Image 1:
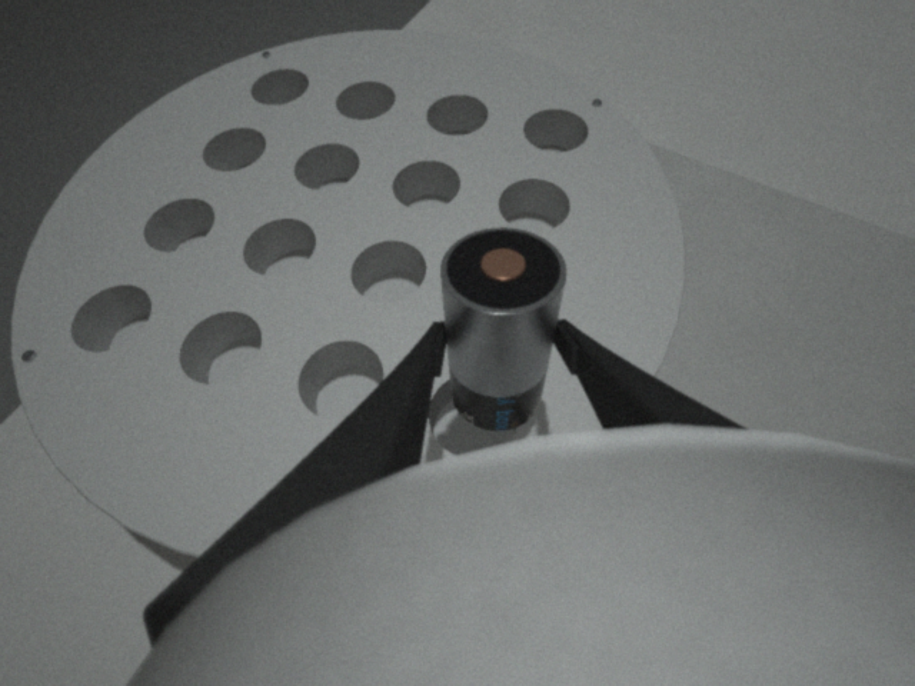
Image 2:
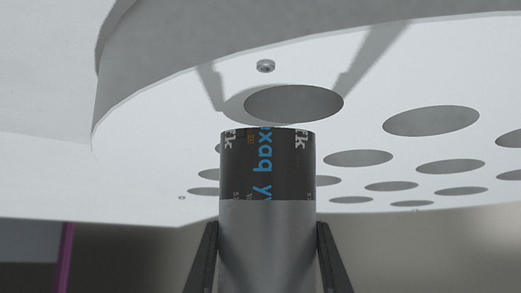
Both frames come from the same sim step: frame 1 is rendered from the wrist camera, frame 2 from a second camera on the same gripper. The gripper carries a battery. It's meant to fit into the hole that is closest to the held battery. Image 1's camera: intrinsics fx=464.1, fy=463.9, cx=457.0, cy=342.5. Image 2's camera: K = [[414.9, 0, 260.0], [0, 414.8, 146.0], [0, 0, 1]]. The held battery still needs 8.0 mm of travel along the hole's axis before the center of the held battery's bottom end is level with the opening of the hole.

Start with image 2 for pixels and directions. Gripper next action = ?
Tilt the battery's rear end 10 degrees towards the camera, pivoting on its tip. Move the battery 8.8 mm right and 5.5 mm towards the camera. Then push it straight in.
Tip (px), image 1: (496, 390)
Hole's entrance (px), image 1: (473, 413)
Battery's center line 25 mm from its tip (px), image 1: (498, 349)
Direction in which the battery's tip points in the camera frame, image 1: [0.04, 0.61, 0.79]
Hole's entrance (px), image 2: (293, 106)
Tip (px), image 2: (267, 134)
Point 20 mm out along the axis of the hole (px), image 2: (294, 163)
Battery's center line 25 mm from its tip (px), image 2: (267, 206)
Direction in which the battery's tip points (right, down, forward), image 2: [0.01, -0.99, 0.12]
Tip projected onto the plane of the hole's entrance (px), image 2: (267, 112)
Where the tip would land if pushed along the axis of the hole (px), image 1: (495, 398)
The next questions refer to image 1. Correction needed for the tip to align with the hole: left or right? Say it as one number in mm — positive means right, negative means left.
-8.2
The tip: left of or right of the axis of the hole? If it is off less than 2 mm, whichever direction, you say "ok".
Right
